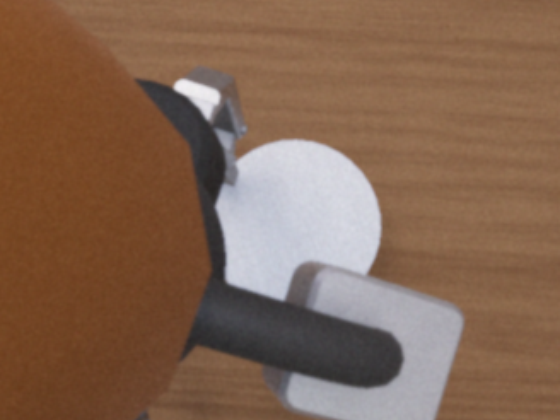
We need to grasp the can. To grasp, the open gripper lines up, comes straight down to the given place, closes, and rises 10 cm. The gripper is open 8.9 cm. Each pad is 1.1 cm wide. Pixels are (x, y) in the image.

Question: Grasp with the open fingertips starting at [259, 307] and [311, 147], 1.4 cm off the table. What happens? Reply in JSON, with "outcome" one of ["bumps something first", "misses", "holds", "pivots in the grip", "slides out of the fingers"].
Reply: {"outcome": "holds"}
